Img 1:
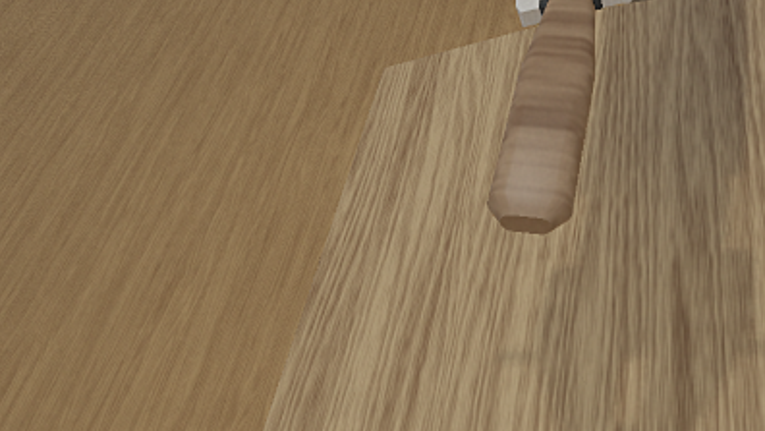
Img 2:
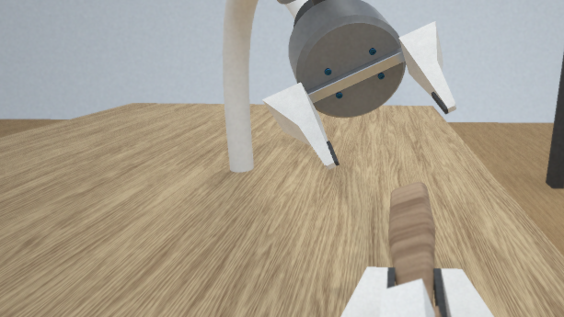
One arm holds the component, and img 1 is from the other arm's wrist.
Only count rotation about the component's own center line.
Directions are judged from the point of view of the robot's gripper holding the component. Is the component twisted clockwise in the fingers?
no

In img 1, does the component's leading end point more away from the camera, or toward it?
toward

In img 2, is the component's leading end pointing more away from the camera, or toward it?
away

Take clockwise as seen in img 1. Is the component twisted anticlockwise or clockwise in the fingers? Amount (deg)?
20 degrees clockwise

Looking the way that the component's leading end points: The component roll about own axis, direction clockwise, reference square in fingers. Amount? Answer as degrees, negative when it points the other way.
-20
